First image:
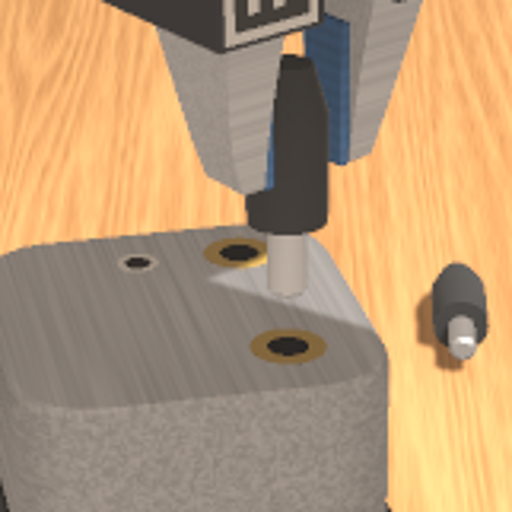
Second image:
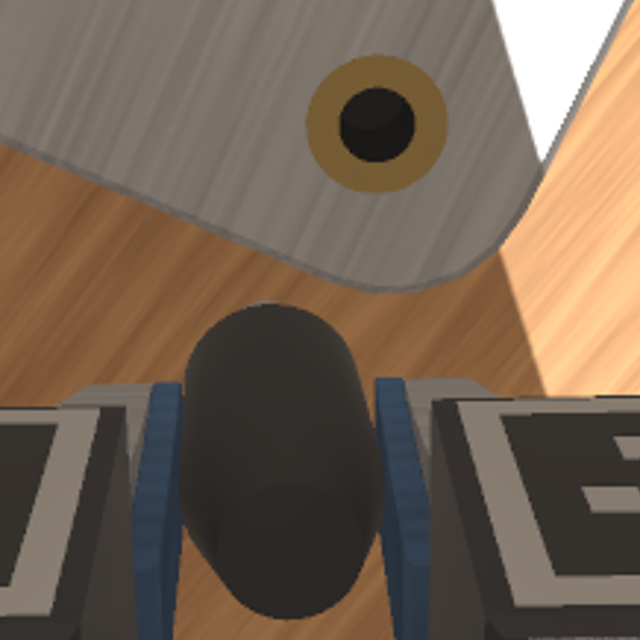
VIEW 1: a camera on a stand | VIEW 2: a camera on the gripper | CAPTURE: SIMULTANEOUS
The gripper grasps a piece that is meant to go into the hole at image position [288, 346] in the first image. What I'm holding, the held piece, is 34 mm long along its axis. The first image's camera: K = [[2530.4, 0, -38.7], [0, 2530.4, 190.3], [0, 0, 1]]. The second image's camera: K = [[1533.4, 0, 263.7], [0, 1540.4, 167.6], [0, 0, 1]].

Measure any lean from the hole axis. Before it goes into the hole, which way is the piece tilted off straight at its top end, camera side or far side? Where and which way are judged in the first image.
Far side
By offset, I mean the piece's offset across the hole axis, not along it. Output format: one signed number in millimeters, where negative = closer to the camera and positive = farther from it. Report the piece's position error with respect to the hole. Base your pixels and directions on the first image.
-14.6
